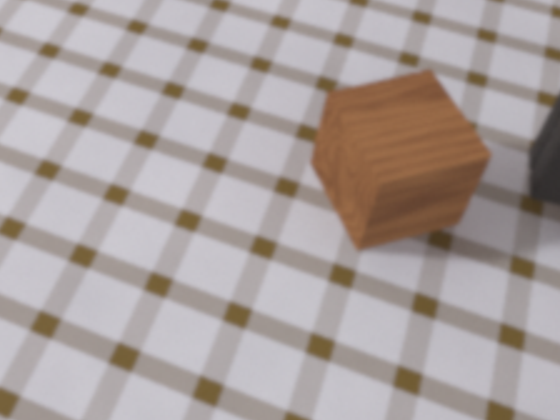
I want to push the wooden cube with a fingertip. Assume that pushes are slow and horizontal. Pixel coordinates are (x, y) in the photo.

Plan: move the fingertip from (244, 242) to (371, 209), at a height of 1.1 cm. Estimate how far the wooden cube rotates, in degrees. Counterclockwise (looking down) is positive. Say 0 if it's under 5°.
32
